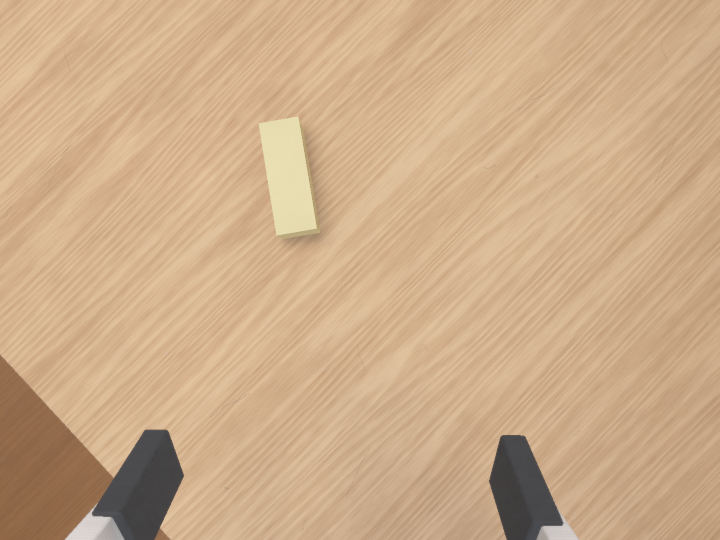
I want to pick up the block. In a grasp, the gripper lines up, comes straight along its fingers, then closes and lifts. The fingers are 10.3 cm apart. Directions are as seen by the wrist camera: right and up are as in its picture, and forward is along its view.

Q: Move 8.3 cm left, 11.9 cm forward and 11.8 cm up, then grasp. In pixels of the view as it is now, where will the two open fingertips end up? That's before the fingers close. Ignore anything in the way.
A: (140, 181) and (297, 182)

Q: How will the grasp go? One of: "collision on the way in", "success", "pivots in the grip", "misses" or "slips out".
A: collision on the way in
